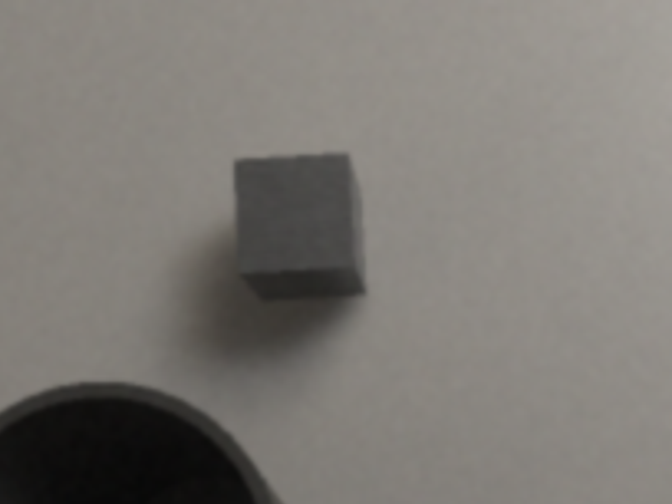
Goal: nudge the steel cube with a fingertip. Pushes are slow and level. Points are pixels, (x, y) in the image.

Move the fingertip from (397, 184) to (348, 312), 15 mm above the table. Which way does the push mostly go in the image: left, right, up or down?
down

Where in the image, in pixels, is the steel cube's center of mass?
(303, 230)

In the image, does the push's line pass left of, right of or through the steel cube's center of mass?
Right of it

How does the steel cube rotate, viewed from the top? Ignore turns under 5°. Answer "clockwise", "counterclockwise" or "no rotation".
clockwise
